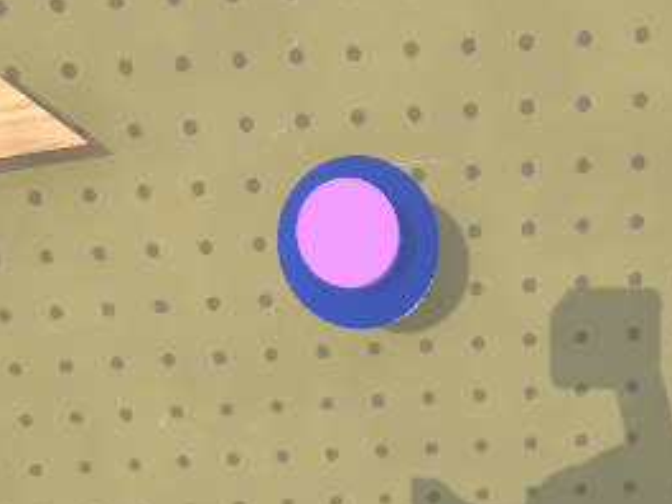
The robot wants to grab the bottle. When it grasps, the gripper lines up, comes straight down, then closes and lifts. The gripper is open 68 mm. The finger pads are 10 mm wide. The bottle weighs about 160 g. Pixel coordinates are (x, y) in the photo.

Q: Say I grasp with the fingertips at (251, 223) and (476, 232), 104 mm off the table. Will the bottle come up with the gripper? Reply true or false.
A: true
